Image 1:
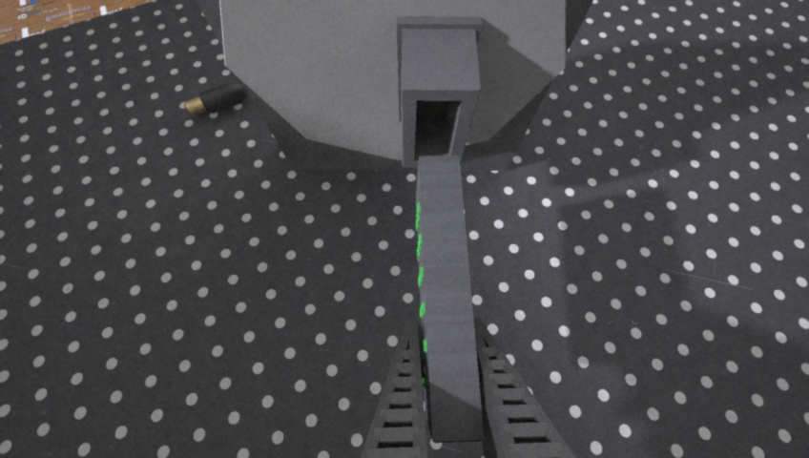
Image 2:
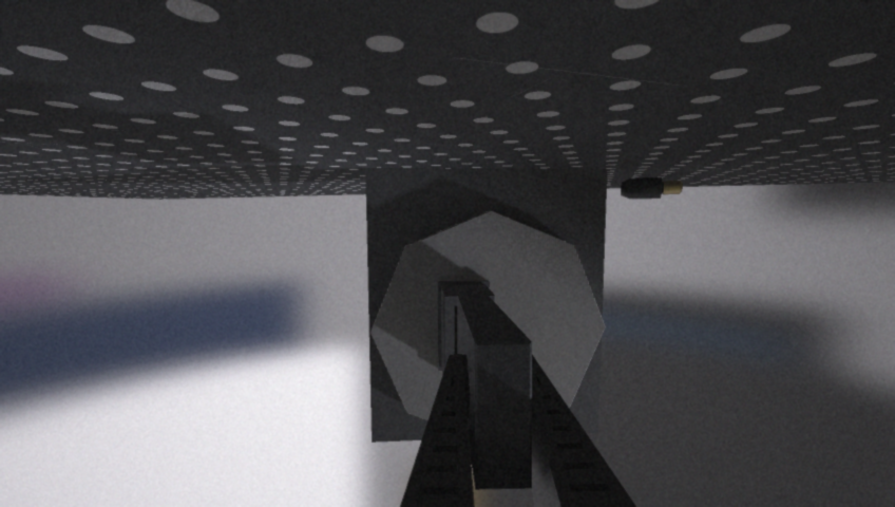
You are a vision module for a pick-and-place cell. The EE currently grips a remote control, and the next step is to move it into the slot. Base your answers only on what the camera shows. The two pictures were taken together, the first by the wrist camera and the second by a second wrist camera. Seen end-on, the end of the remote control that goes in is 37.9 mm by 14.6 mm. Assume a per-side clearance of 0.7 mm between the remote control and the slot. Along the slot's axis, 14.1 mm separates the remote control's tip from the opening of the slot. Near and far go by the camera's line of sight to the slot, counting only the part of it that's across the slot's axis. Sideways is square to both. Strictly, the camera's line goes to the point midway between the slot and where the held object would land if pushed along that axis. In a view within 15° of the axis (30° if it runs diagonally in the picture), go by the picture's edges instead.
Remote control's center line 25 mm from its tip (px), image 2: (477, 346)
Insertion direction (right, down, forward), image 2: [-0.07, -0.09, 0.99]
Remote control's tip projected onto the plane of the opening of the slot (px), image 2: (468, 324)
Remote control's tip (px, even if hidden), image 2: (472, 332)
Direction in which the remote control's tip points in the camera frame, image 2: [-0.03, -0.02, 1.00]
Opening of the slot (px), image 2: (469, 342)
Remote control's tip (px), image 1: (434, 177)
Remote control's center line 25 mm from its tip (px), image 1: (438, 236)
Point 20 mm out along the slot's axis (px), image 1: (436, 178)
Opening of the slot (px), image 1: (435, 135)
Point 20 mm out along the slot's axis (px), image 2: (474, 356)
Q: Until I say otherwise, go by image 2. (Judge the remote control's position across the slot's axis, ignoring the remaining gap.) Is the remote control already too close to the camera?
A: Yes
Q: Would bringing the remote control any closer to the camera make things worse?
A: Yes
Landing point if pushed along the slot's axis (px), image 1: (434, 148)
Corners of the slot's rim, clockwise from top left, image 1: (416, 100), (462, 100), (449, 162), (414, 161)
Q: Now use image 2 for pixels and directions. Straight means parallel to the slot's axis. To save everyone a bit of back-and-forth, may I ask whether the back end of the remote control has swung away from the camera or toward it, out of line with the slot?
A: Toward
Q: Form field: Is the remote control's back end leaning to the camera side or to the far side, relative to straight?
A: The back end leans 4.9° to the camera side.
